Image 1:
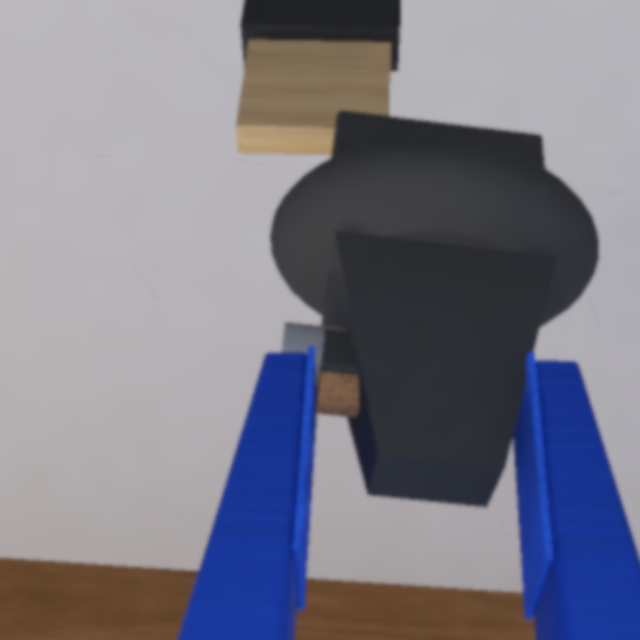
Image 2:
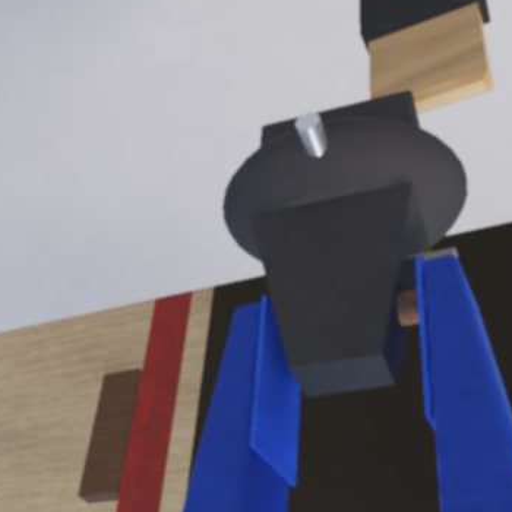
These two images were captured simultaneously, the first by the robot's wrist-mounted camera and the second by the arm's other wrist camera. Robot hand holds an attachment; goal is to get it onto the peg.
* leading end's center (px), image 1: [433, 154]
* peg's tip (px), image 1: [312, 147]
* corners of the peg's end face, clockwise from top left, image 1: [243, 138], [380, 141], [379, 155], [245, 152]
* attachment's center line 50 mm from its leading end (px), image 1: [434, 431]
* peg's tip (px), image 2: [431, 103]
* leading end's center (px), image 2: [342, 131]
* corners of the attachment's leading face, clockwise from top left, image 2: [260, 125], [411, 88], [423, 138], [280, 170]
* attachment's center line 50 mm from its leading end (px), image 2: [342, 338]
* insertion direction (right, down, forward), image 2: [0.05, -0.81, 0.58]
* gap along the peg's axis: 0.5 mm
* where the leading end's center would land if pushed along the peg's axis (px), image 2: [342, 130]
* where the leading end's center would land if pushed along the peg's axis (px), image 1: [433, 152]
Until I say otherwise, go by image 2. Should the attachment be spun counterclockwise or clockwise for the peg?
Counterclockwise
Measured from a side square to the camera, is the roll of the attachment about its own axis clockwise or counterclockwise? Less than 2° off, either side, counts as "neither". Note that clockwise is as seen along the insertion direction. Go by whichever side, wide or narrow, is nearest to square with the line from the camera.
counterclockwise
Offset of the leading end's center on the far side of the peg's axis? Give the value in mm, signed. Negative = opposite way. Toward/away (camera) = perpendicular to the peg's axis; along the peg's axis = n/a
4.8
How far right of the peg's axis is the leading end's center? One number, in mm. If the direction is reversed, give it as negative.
-17.3
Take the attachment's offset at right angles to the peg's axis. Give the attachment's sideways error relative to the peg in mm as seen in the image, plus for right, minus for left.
-17.3 mm
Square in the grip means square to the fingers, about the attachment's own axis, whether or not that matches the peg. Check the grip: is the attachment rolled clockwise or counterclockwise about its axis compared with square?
clockwise
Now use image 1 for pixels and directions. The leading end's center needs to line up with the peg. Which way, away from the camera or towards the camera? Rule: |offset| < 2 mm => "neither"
neither
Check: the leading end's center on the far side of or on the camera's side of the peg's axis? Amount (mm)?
far side, 0.5 mm
